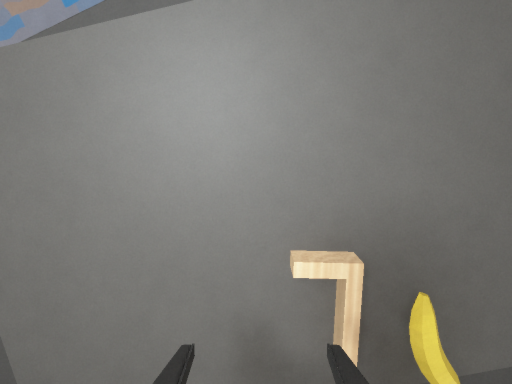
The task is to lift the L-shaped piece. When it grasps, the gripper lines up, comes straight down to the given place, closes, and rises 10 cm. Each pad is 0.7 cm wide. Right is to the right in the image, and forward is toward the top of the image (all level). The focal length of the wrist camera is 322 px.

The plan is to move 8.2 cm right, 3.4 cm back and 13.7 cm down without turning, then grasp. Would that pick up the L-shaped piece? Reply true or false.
true

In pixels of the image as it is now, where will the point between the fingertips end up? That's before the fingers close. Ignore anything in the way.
(345, 294)

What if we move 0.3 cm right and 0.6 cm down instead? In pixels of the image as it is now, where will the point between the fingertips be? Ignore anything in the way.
(265, 341)

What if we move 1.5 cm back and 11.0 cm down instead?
(260, 287)

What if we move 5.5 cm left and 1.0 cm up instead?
(149, 361)

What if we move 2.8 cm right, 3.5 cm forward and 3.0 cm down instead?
(306, 265)
